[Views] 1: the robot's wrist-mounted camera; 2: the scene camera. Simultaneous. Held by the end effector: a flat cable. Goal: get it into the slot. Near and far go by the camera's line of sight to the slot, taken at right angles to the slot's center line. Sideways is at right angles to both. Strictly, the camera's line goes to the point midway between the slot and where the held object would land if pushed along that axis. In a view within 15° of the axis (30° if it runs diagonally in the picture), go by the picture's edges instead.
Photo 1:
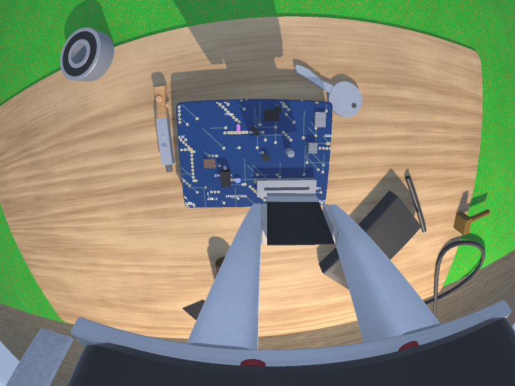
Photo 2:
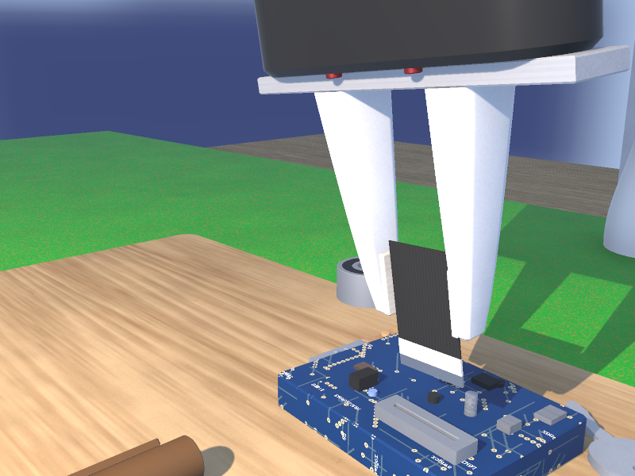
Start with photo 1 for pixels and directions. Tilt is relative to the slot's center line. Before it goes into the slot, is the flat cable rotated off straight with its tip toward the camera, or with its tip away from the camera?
It's rotated with its tip toward the camera.

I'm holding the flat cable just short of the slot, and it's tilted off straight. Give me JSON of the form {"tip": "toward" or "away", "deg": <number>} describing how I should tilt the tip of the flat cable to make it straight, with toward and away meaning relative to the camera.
{"tip": "away", "deg": 4}

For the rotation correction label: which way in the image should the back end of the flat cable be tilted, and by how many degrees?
Right, 6°

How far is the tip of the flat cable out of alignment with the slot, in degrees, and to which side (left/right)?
6 degrees, right

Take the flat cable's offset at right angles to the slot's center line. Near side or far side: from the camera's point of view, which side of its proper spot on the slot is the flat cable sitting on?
Near side

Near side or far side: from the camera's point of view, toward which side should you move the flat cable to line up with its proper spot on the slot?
Far side

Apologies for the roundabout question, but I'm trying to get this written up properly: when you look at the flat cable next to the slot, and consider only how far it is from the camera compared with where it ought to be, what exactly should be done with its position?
Move it farther from the camera
